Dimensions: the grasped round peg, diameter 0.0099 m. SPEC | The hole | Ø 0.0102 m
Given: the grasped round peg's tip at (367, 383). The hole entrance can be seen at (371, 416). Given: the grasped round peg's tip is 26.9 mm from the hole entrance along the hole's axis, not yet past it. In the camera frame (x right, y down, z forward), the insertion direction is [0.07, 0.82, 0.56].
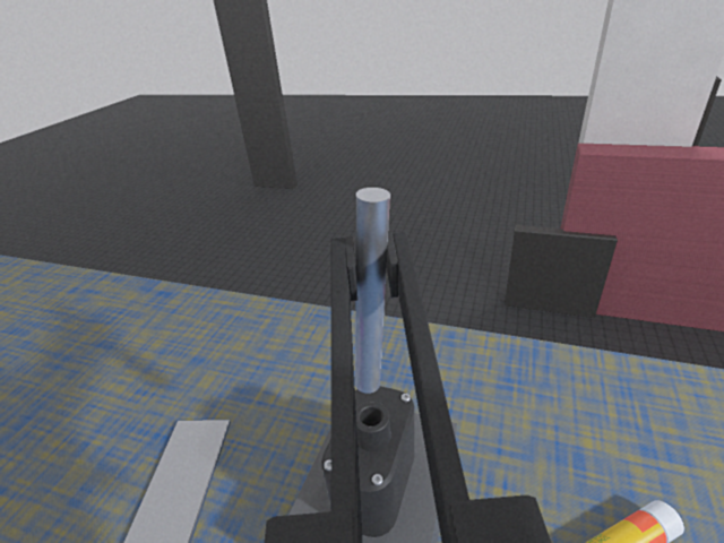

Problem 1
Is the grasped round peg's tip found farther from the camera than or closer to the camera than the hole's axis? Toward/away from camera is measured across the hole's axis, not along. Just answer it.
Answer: Closer

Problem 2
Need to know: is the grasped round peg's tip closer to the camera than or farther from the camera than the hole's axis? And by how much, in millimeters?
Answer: Closer, 5.1 mm

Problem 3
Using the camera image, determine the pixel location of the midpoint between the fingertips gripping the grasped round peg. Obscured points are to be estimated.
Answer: (370, 252)

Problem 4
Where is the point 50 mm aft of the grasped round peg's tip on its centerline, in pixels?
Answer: (370, 280)

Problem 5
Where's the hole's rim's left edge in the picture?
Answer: (359, 417)

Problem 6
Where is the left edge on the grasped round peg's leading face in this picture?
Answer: (355, 383)

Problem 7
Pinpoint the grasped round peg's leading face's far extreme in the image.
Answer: (366, 373)

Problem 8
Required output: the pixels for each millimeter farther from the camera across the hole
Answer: 1.9

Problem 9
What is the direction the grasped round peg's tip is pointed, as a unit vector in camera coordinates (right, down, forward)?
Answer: [-0.01, 0.82, 0.57]

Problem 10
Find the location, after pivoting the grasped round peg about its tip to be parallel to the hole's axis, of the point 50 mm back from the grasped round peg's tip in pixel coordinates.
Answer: (358, 280)

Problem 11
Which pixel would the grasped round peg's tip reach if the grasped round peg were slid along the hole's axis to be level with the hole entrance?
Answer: (371, 425)

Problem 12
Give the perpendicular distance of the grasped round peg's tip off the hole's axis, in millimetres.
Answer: 5.1 mm
